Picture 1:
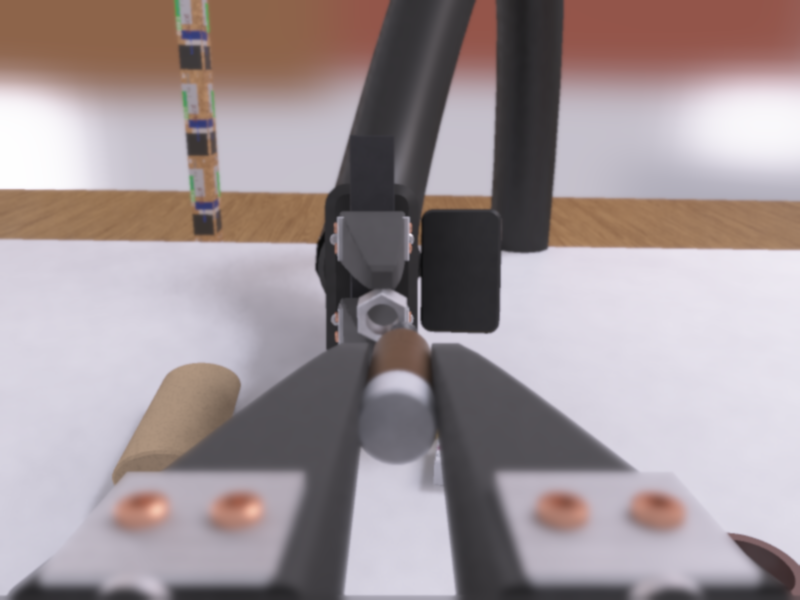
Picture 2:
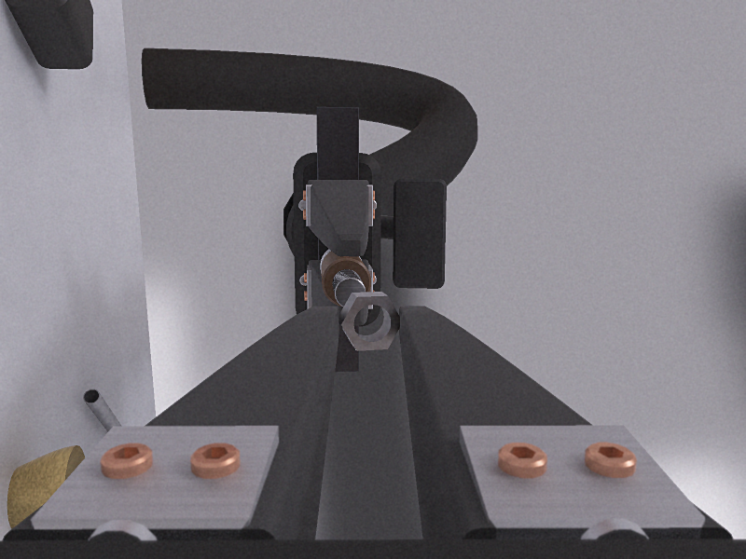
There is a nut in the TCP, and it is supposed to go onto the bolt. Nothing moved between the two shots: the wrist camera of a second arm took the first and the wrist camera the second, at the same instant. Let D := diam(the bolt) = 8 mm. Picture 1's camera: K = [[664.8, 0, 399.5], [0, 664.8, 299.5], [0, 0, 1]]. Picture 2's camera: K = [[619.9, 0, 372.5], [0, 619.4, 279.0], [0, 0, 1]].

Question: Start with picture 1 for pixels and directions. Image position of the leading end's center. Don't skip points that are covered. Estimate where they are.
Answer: (382, 319)

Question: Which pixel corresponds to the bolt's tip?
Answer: (403, 335)

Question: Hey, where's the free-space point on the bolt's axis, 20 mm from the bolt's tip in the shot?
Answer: (405, 318)

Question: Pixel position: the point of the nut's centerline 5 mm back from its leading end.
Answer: (382, 313)

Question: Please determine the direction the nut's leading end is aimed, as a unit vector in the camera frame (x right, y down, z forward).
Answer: [-0.02, 0.33, -0.94]

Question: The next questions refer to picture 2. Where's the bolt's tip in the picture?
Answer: (350, 293)

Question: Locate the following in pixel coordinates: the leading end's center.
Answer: (366, 317)

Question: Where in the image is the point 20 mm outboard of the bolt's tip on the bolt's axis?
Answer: (355, 307)

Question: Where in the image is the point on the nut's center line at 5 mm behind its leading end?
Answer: (370, 321)

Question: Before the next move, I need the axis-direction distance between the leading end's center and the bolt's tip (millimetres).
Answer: 2.2 mm

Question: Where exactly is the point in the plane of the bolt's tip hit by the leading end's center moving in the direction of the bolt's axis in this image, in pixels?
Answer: (365, 316)

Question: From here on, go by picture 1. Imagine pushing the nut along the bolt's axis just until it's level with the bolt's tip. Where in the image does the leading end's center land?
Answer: (381, 321)

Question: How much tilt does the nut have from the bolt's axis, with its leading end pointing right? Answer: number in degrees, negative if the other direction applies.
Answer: 0.3

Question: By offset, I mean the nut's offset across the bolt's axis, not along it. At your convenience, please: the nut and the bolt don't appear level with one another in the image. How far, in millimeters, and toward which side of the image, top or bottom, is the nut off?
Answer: Toward the top, 3.8 mm

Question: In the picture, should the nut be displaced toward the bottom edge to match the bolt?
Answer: Yes

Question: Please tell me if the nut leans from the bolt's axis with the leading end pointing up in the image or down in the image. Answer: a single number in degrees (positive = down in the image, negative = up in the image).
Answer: 7.7

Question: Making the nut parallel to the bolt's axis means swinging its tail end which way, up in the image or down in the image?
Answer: Down

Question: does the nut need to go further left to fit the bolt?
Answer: no

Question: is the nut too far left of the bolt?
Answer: yes

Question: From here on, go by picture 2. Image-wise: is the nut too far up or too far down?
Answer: Too far down

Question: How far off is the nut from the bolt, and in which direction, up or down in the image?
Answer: 5.8 mm down
